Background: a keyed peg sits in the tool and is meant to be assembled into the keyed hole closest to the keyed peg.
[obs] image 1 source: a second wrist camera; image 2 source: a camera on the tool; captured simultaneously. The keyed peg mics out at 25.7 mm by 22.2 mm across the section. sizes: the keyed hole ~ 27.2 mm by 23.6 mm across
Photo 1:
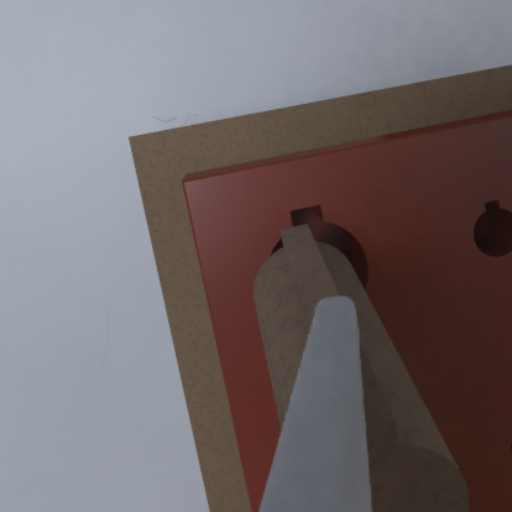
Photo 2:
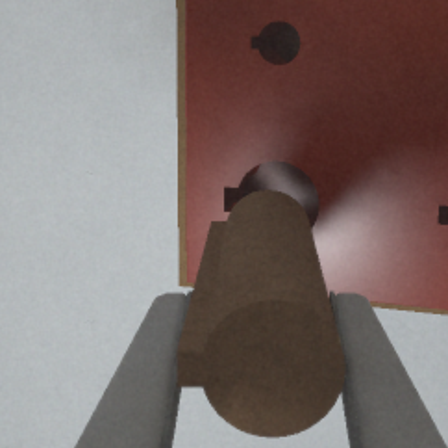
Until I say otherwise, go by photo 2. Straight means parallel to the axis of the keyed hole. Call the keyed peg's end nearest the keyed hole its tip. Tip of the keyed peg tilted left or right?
Left
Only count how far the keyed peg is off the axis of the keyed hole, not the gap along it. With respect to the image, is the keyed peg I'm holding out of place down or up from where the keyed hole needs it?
down
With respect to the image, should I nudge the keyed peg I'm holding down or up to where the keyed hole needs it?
up
